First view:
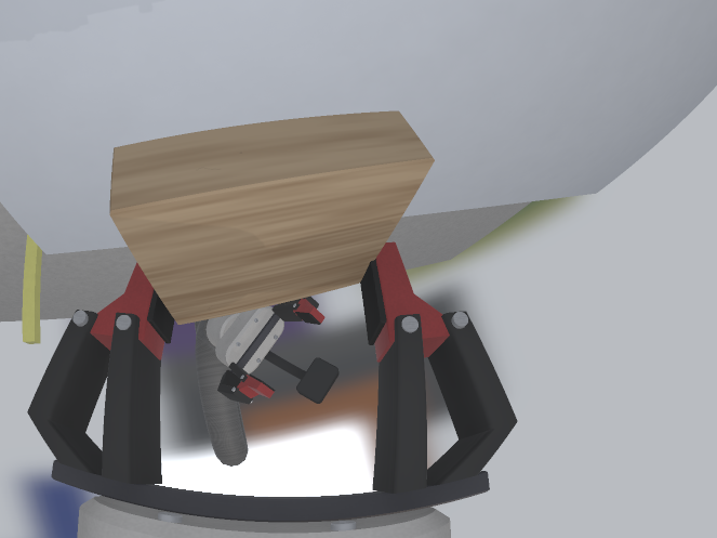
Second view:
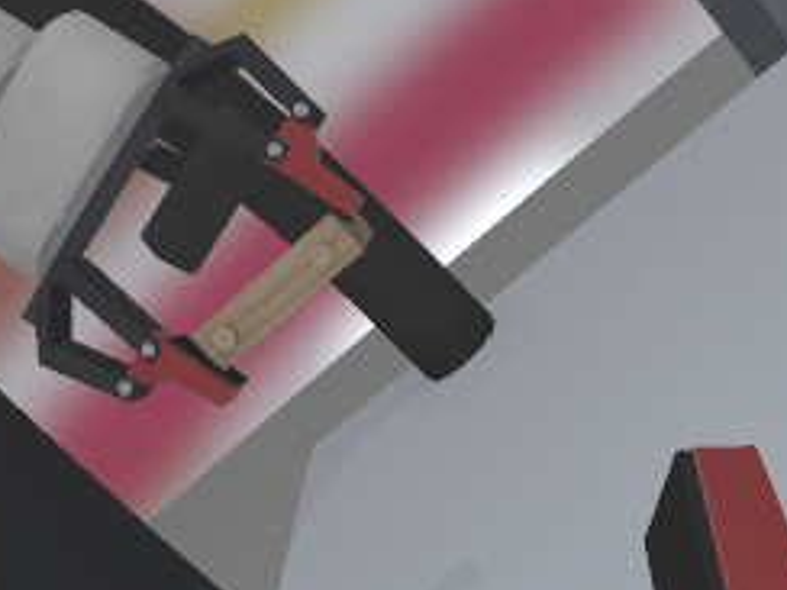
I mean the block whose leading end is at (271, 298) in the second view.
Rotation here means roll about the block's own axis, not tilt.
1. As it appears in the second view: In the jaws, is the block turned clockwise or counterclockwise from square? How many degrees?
16° clockwise
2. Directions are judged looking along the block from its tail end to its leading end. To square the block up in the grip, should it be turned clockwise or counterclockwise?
clockwise
